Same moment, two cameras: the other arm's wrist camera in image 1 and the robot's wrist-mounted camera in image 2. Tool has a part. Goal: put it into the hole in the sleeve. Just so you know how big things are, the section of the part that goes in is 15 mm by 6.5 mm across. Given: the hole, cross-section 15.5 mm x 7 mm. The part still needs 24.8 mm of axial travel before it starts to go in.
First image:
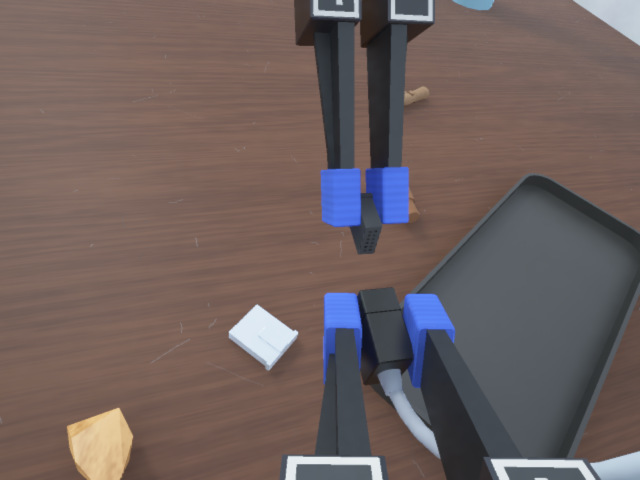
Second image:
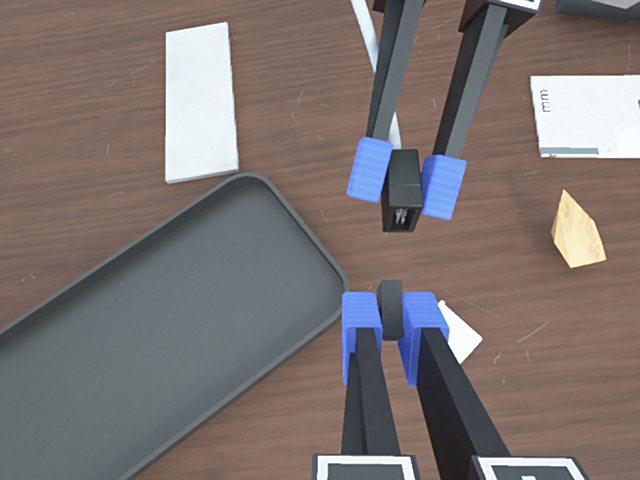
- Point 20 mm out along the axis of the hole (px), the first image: (356, 254)
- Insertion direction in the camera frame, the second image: [0.01, -0.91, 0.42]
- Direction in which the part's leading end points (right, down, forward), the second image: [0.04, -0.95, 0.31]
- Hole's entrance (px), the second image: (402, 220)
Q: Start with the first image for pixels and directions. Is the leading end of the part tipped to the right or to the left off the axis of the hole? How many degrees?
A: 1° right
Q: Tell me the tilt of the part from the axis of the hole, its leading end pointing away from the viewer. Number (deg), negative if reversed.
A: -7
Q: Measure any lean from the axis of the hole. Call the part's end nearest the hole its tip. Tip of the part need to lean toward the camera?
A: No
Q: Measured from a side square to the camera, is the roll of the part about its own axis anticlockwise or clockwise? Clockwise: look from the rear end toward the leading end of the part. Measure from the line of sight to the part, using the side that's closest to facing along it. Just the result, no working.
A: Anticlockwise
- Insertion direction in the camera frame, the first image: [0.18, 0.81, -0.55]
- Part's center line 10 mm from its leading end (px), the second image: (389, 314)
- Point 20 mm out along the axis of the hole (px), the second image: (406, 271)
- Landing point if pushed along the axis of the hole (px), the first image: (387, 300)
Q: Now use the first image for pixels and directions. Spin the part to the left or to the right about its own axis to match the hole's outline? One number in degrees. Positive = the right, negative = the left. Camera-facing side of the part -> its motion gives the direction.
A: 0
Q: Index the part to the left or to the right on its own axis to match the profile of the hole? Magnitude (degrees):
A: 0°
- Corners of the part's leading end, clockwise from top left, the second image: (381, 279), (402, 279), (395, 289), (376, 289)
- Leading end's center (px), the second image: (388, 284)
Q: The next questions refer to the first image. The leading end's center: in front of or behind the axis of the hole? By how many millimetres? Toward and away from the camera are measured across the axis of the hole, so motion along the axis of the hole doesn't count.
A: 2 mm behind
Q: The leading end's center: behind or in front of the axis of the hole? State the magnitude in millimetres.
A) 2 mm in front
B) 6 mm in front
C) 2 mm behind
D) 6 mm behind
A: C
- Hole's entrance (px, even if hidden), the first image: (369, 303)
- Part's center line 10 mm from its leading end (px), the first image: (363, 222)
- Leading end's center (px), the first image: (370, 241)
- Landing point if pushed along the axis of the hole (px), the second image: (384, 219)
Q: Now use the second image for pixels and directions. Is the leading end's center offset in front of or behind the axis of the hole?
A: In front
